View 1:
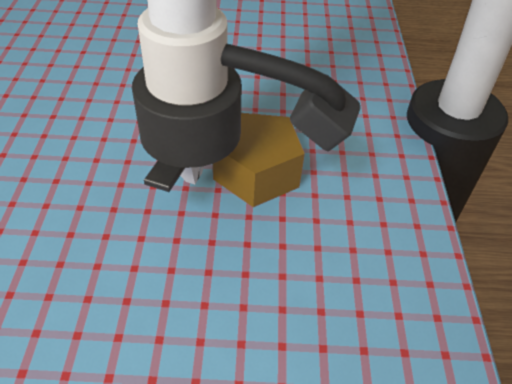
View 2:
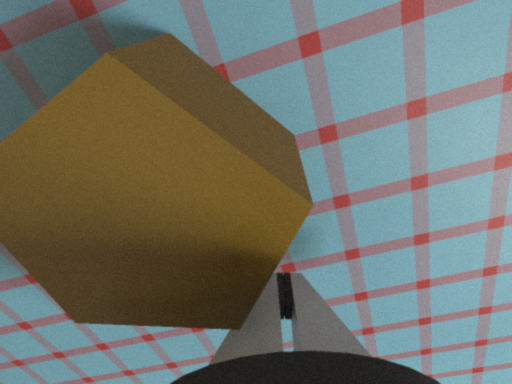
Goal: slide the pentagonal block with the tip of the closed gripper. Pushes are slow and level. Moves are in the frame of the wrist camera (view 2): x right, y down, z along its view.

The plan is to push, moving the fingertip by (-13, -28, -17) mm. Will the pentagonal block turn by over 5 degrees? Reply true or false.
true

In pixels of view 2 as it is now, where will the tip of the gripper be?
(245, 207)

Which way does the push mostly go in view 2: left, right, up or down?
up

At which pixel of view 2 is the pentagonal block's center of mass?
(165, 193)

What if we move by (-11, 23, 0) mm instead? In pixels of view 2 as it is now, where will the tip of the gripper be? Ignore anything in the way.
(253, 340)
